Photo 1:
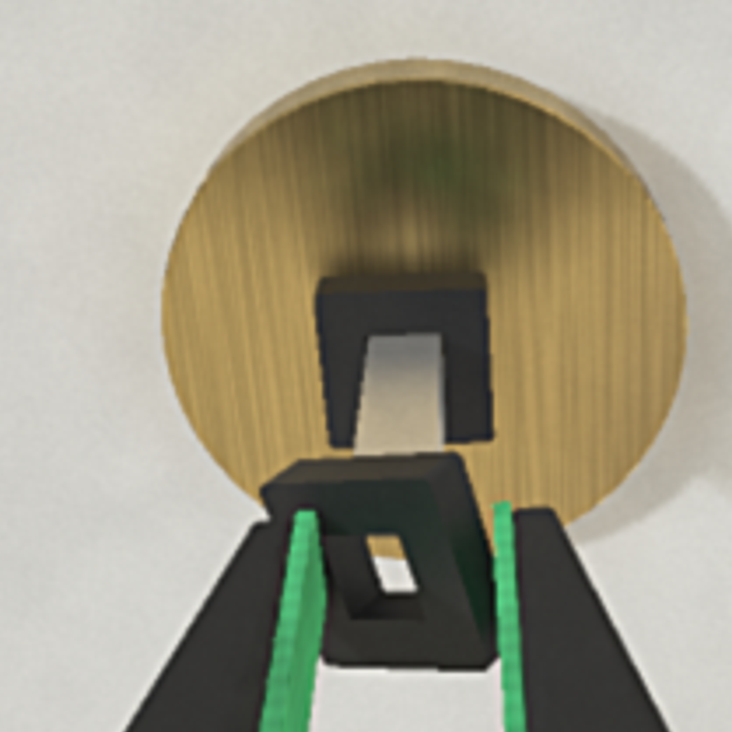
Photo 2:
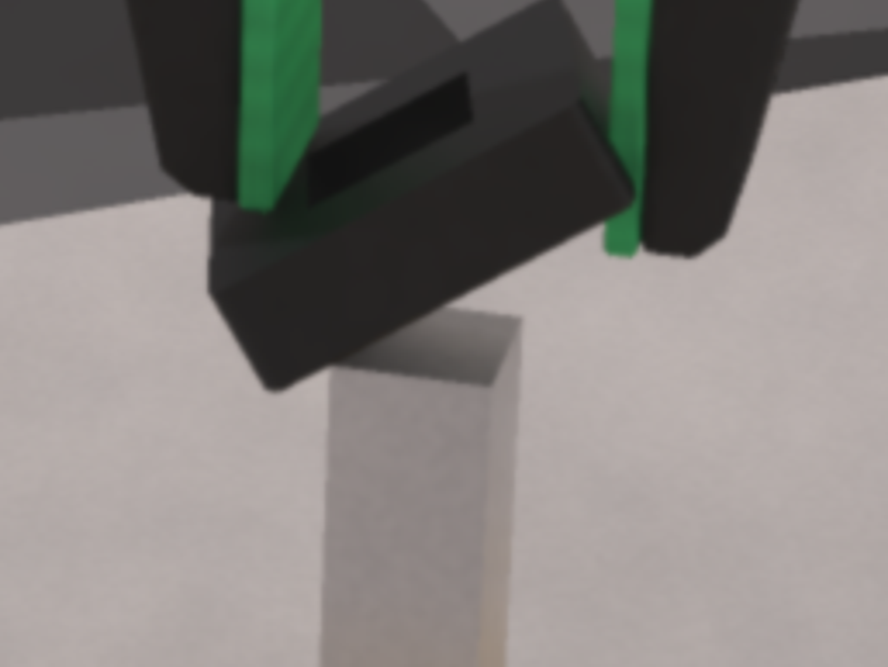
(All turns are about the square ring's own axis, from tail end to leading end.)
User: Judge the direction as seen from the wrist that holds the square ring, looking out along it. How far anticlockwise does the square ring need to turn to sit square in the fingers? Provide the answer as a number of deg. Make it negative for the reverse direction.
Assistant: -16

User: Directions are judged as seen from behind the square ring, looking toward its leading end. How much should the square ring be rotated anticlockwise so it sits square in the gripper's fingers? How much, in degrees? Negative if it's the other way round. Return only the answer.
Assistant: -16
